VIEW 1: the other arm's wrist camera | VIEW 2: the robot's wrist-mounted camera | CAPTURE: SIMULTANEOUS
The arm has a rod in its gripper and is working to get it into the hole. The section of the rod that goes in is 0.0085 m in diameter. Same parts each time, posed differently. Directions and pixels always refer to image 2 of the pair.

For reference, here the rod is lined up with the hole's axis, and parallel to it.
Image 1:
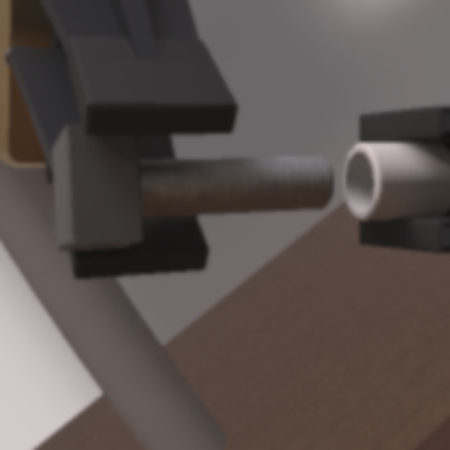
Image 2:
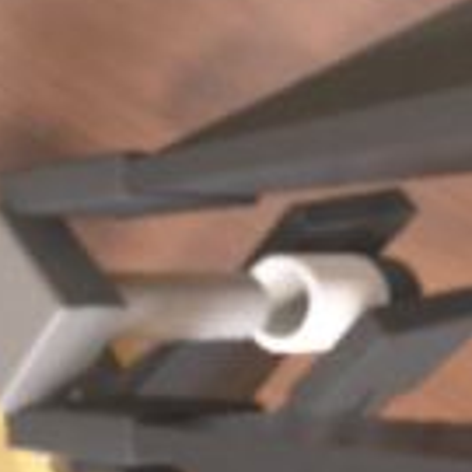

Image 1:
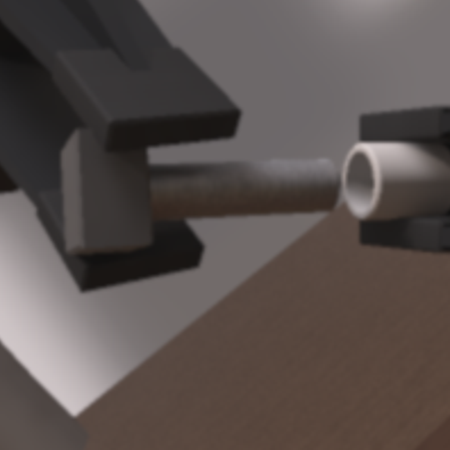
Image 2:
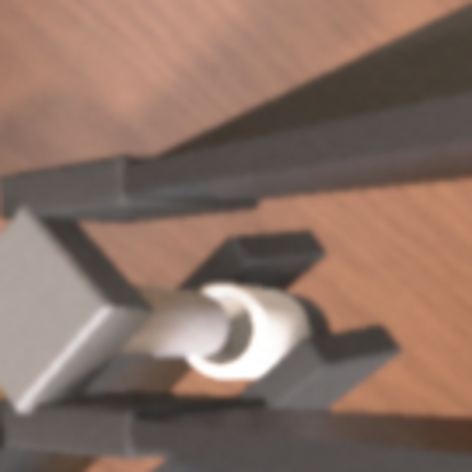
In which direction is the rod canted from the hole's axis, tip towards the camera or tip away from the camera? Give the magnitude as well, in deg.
0.1° towards

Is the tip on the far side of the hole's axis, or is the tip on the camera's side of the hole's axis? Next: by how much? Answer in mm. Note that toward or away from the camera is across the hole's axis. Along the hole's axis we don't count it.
0 mm
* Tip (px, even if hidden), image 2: (201, 324)
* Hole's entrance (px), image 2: (220, 329)

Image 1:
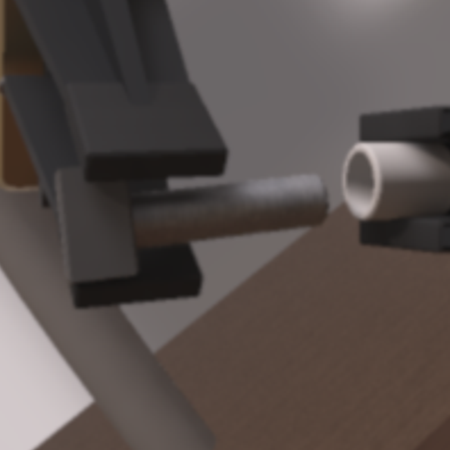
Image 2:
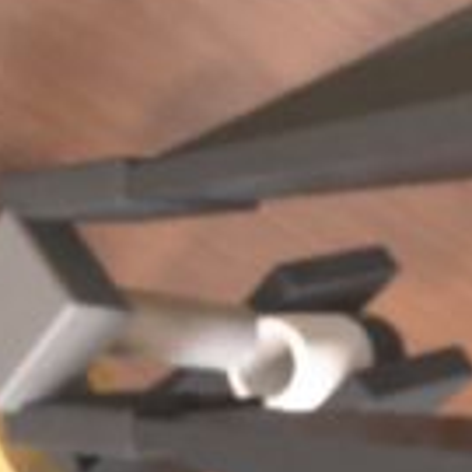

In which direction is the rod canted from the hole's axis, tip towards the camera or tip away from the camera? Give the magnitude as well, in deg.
2.2° away

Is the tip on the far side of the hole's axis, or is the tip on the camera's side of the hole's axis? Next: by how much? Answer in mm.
1 mm to the camera's side
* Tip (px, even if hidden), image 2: (237, 337)
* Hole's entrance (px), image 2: (264, 363)

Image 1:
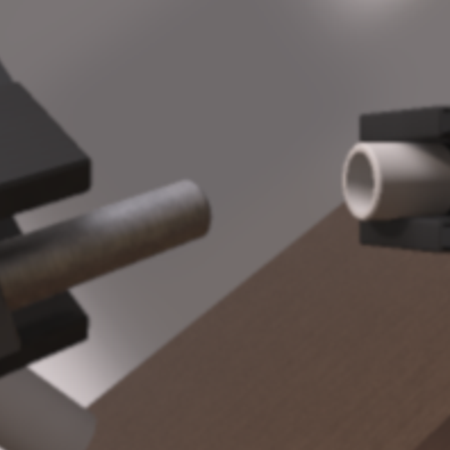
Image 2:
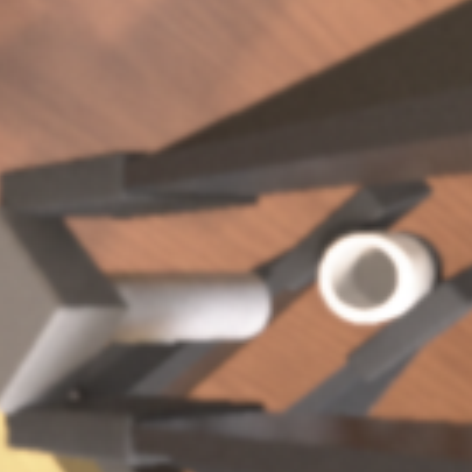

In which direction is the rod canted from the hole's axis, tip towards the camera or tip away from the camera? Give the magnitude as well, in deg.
19.8° towards

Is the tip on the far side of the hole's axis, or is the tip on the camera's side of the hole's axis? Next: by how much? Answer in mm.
7 mm to the far side
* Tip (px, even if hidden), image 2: (246, 303)
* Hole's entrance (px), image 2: (363, 277)
